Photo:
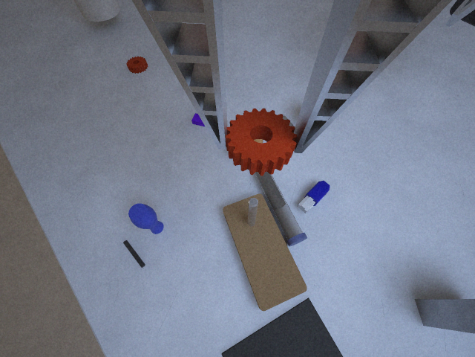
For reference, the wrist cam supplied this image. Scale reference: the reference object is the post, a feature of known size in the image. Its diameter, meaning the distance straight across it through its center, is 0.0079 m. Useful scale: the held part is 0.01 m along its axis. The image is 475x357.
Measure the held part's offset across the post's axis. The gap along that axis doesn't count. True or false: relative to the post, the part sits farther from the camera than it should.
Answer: False

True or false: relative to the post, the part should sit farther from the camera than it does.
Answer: True
